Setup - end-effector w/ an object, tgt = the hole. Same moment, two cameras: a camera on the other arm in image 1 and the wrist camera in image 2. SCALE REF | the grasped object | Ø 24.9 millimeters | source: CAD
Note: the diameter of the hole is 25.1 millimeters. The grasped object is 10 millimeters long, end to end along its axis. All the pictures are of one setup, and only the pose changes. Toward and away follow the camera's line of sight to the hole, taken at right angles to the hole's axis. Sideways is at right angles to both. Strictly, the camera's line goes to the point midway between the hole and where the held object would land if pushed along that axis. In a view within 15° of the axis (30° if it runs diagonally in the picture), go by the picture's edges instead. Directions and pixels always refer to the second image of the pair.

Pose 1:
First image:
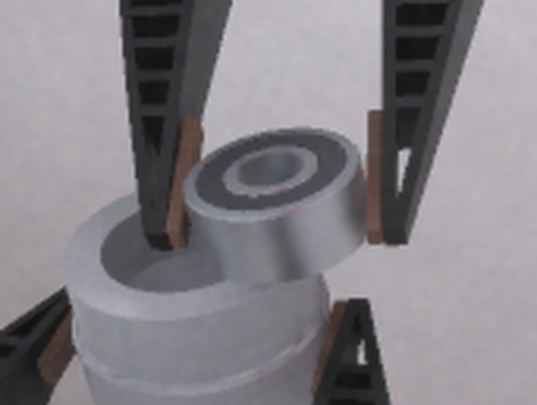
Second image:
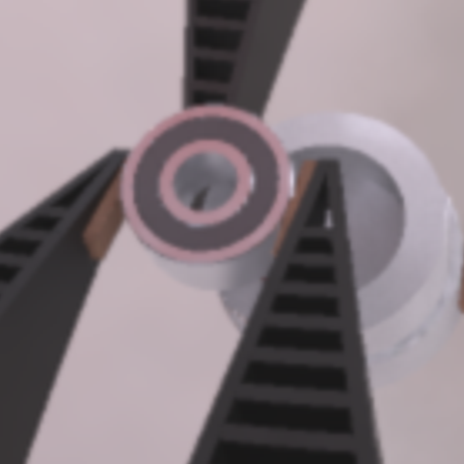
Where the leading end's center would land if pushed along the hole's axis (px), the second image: (222, 215)
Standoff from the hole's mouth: 1.2 mm

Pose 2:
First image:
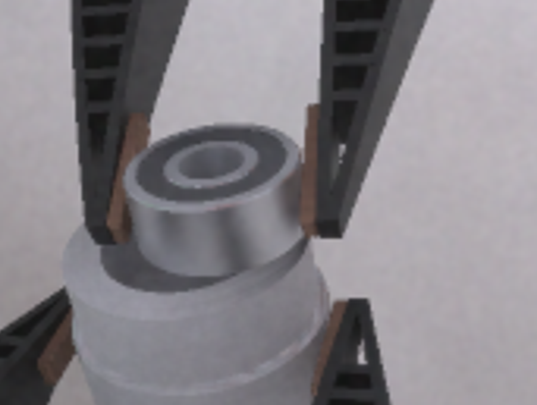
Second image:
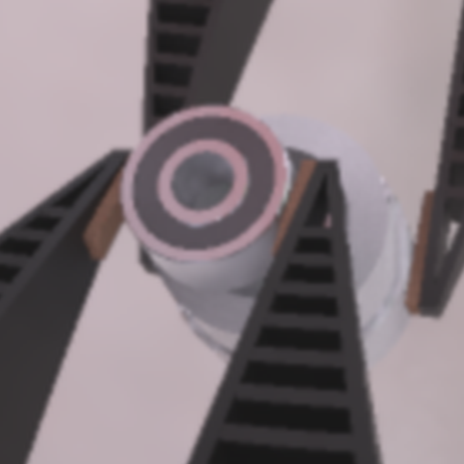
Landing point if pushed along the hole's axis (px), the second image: (227, 219)
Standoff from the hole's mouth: 2.3 mm

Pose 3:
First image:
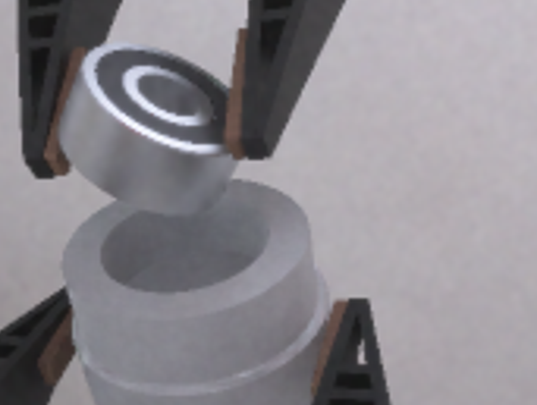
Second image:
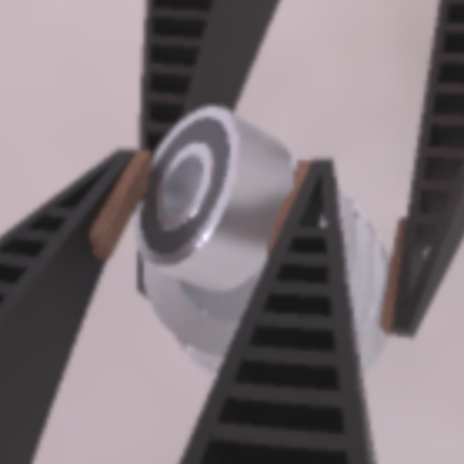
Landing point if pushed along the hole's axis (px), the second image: (267, 250)
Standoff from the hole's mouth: 14.0 mm

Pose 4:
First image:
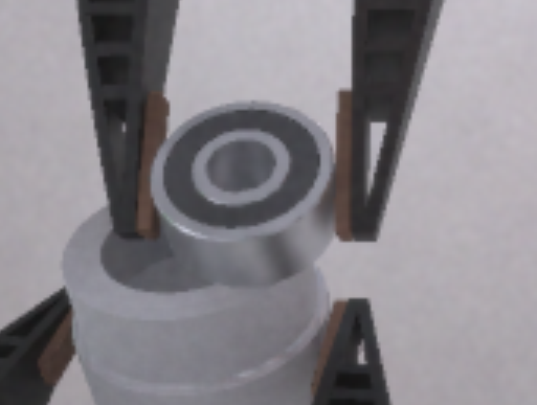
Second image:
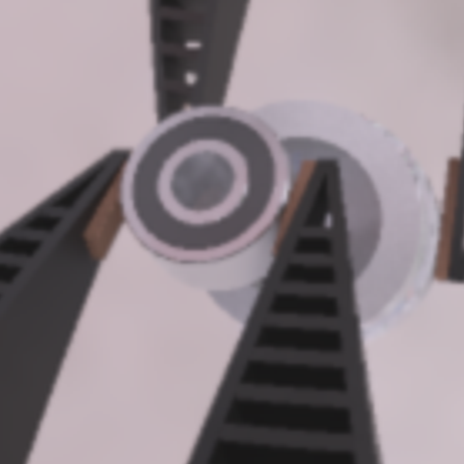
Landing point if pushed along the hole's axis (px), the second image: (230, 215)
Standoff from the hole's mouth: 4.2 mm
